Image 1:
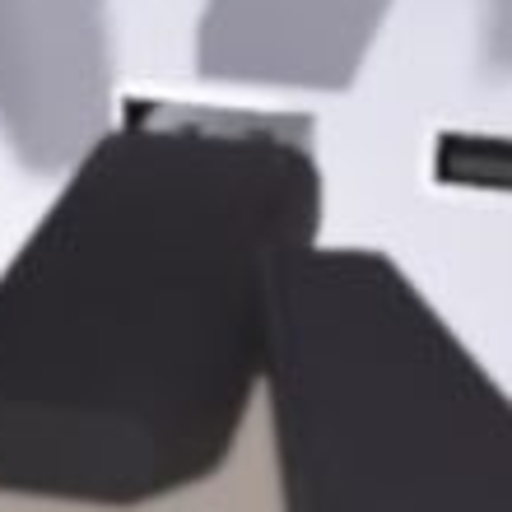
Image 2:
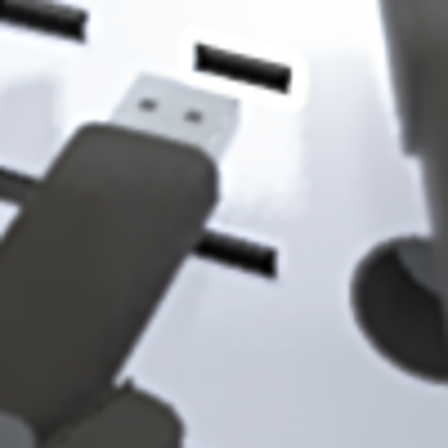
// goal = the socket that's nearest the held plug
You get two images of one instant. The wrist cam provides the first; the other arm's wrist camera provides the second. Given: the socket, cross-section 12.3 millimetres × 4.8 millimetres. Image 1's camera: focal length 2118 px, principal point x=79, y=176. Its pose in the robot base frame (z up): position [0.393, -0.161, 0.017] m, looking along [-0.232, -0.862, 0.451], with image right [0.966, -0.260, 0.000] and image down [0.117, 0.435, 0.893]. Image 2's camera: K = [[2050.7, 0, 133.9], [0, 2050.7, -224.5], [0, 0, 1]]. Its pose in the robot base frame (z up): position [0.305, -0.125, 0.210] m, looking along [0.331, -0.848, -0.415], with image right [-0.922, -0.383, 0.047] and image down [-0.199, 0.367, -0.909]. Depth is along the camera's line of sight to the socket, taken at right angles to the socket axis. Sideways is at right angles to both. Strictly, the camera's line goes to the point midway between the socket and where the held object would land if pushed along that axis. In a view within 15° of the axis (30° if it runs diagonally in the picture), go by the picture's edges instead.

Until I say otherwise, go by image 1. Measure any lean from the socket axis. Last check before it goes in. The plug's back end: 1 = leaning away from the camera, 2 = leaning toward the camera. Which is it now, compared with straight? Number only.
2
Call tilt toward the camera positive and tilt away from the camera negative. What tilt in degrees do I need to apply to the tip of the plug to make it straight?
+5°
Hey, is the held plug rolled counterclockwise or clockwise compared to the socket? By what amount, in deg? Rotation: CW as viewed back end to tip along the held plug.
counterclockwise, 1 degree
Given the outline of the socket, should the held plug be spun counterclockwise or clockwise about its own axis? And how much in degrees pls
clockwise, 1 degree
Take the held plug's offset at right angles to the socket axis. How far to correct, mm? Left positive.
3 mm
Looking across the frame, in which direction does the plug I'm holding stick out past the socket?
To the right.
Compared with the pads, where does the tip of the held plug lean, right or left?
right
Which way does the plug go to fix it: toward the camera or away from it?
Away from the camera, 4 mm.
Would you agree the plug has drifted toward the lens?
Yes
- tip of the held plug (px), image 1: x=238, y=133
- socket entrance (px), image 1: x=196, y=129
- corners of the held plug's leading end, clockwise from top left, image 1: x=160, y=98, x=318, y=112, x=315, y=169, x=160, y=154
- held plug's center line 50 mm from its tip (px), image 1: x=63, y=442
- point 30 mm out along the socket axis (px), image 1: x=99, y=318
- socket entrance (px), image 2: x=242, y=68
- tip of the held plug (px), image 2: x=190, y=97
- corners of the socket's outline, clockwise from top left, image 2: x=191, y=36, x=296, y=63, x=293, y=100, x=188, y=72
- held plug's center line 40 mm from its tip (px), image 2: x=33, y=342
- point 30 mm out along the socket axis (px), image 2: x=137, y=218
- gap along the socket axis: 5 mm
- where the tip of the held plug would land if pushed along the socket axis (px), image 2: x=205, y=76
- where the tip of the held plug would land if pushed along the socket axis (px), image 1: x=249, y=108
